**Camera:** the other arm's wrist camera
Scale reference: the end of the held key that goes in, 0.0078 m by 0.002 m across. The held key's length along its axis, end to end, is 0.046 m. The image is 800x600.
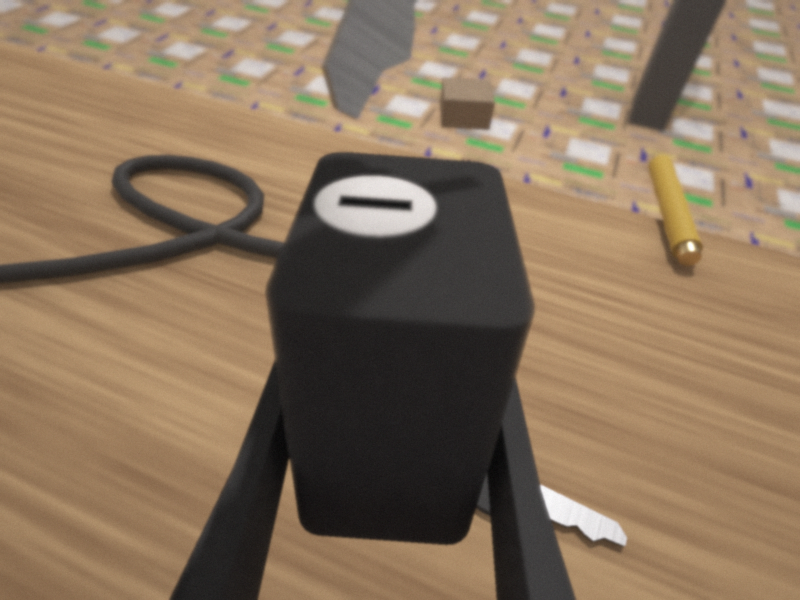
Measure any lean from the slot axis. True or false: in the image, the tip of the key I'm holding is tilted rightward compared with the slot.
False
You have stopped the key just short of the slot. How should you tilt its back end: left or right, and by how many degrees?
Left, 24°
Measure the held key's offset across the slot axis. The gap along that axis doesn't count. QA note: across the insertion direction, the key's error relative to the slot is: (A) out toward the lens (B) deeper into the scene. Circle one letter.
B
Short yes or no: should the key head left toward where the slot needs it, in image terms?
No
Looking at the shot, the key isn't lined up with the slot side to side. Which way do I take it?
Right
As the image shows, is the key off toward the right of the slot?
No
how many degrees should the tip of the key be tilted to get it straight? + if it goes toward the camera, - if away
-26°
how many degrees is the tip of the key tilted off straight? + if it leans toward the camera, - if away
+26°
